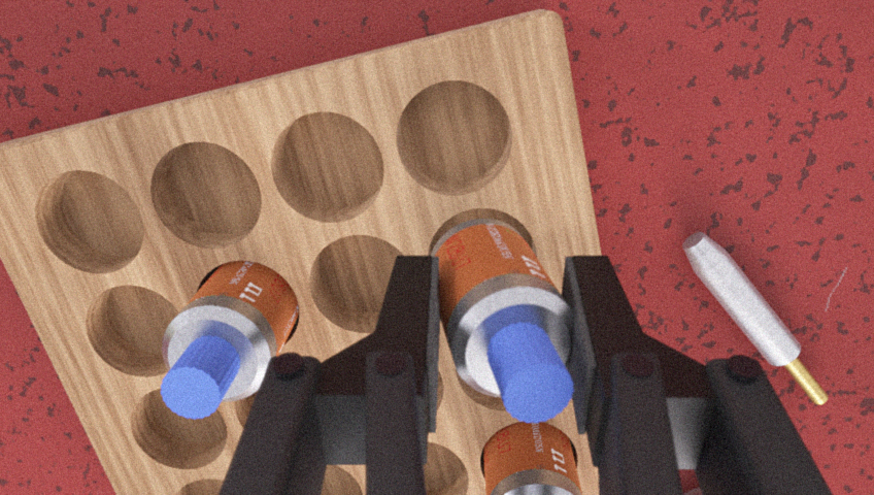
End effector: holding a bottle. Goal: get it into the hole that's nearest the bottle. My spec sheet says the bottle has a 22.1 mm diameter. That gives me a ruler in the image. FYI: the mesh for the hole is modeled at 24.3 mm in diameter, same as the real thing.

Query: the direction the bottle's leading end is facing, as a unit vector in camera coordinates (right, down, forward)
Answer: [-0.15, -0.41, 0.90]

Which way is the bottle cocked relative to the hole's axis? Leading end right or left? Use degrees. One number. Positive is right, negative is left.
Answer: -10

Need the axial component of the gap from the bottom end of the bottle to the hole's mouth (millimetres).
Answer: 5.8 mm

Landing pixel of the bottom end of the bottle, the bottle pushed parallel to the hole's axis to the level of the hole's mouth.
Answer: (477, 253)

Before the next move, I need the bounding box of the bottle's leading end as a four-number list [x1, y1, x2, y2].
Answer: [436, 224, 518, 299]

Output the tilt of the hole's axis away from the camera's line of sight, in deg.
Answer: 22°

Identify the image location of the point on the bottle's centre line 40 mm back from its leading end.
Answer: (527, 369)

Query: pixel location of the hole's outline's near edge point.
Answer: (478, 208)

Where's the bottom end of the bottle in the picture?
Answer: (477, 262)

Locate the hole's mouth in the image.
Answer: (482, 260)

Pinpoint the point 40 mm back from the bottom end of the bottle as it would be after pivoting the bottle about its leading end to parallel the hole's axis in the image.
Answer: (483, 356)

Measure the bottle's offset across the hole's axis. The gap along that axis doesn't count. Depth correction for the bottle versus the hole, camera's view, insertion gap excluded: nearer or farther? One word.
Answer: farther

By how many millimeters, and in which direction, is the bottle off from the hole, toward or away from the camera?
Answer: 1.8 mm toward the camera

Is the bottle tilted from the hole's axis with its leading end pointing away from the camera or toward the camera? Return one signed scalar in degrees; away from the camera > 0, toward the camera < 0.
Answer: -5

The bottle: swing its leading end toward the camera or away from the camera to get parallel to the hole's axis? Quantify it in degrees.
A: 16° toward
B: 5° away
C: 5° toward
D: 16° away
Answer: B
